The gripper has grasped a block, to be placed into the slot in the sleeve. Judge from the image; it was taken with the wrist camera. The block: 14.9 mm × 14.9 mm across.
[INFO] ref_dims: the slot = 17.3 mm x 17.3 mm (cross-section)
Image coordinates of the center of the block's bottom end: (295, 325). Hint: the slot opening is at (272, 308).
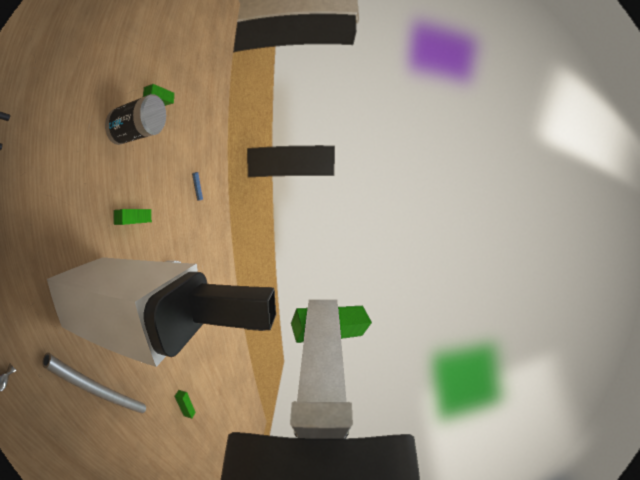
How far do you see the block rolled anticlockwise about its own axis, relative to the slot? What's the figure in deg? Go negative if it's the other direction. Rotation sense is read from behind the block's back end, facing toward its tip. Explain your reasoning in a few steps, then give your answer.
Across its tip, its midline runs from (293, 316) to (298, 335)
Matched to the slot, that would run from (292, 319) to (299, 332)
So it's rolled about 23° anticlockwise
=> 23
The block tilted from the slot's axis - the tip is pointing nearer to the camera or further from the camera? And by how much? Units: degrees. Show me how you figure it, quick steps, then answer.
If it were straight, the block would be seen about 84° from end-on
It's seen about 109° from end-on
Its back end leans 109 - 84 = 25° further from the camera, so its tip points nearer to the camera
=> nearer, 25°
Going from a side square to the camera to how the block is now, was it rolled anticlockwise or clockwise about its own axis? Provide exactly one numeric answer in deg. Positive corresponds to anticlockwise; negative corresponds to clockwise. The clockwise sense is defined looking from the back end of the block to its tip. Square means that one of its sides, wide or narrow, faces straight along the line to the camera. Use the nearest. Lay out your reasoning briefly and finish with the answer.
Across its tip, its midline runs from (293, 316) to (298, 335)
Square to the camera, that would run from (295, 314) to (296, 337)
So it's rolled about 35° clockwise
=> -35
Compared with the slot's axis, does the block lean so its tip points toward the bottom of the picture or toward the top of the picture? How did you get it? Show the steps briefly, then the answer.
Tip at (295, 325)
30 mm back along its center line: (340, 322)
If it were straight, that would be at (347, 326)
The difference has a component of 2.9 px toward the top of the picture
At about 1.62 px/mm, that's 2.9 / 1.62 = 1.8 mm
Its back end leans asin(1.8 / 30) = 3° that way, so its tip points toward the bottom of the picture
=> down
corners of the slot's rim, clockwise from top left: (274, 289), (276, 314), (270, 328), (268, 301)
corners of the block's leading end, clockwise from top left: (295, 309), (301, 328), (295, 341), (290, 323)
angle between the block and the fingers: 108°
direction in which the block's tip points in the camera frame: [-0.91, -0.09, -0.41]
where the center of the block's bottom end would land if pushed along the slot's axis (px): (271, 324)
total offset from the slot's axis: 9.9 mm
